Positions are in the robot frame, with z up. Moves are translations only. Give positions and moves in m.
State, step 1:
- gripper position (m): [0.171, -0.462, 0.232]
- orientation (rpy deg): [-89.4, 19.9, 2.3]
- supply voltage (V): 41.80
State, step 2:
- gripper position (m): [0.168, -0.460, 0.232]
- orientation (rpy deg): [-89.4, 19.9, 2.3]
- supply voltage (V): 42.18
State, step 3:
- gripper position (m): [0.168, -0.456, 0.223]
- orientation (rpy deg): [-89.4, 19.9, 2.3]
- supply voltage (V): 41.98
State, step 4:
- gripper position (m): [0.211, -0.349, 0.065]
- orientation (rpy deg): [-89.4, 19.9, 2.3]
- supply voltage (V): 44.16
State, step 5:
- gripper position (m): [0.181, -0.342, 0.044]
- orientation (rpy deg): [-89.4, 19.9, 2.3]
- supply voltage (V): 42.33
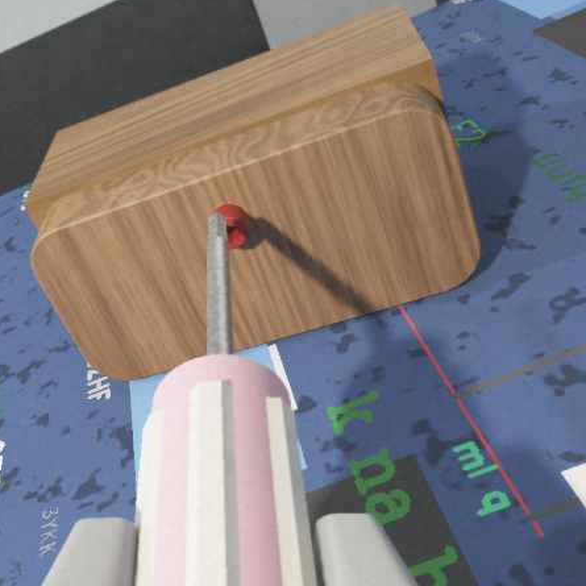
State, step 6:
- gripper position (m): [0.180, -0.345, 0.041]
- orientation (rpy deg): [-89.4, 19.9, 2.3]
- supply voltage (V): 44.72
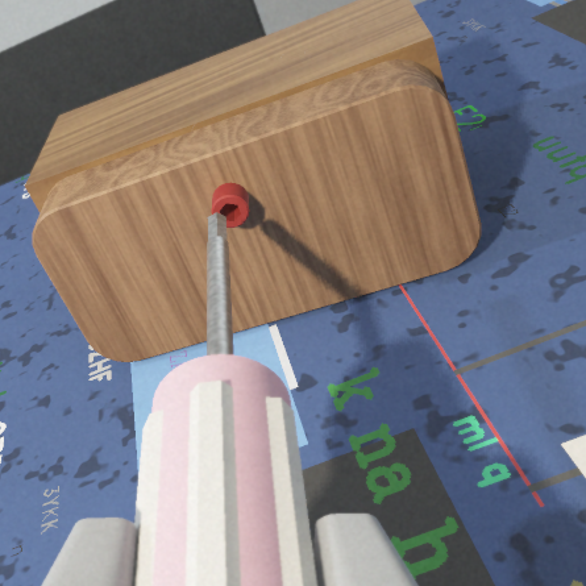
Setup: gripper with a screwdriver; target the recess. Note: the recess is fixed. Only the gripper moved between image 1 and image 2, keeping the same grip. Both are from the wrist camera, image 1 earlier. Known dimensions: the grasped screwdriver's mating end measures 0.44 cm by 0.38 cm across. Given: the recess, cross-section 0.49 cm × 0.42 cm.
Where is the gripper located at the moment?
[0.180, -0.345, 0.041]
